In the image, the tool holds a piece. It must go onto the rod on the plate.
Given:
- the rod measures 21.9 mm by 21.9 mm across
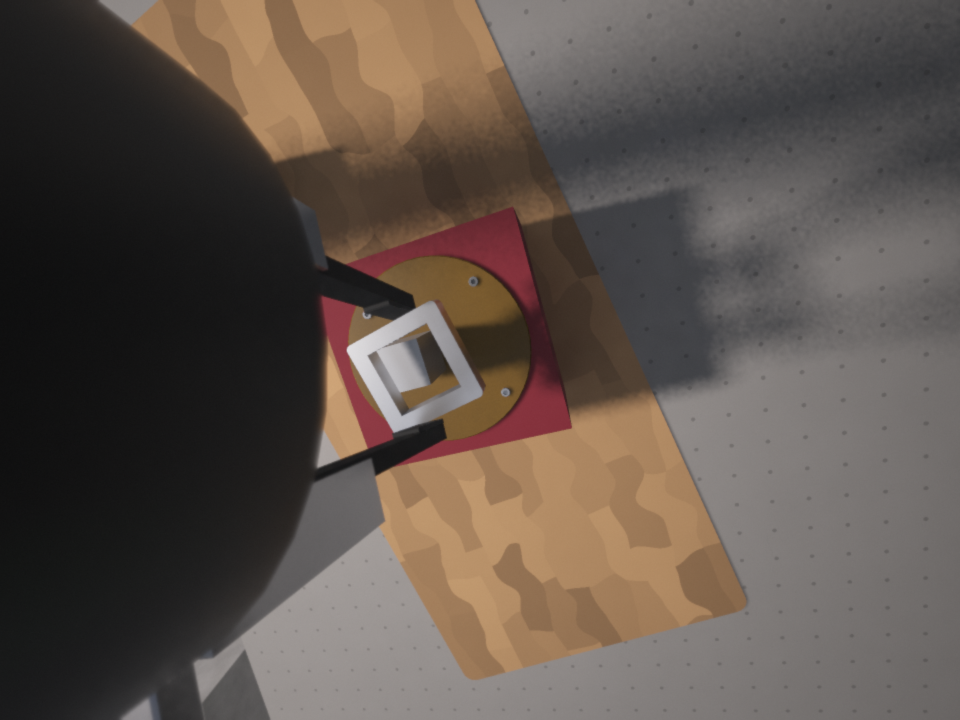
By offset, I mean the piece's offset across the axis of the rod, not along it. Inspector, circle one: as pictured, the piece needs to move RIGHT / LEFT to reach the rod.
Left

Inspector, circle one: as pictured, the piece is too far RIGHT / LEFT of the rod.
Right

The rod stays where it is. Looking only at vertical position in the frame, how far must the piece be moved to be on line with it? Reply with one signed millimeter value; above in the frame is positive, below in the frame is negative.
-3.8 mm

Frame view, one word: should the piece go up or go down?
down

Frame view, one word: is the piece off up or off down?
up

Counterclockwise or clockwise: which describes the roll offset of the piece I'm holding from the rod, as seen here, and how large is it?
Counterclockwise, 12°.

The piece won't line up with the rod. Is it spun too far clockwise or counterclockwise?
It's spun 12° too far counterclockwise.

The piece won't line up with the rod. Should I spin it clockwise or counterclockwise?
Spin it 12° clockwise.

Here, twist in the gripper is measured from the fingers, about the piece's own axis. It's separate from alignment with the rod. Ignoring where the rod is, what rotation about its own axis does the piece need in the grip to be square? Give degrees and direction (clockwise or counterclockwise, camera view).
12° clockwise

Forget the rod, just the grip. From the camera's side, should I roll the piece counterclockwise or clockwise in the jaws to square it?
clockwise

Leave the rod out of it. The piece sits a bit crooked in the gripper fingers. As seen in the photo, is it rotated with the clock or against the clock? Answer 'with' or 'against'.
against
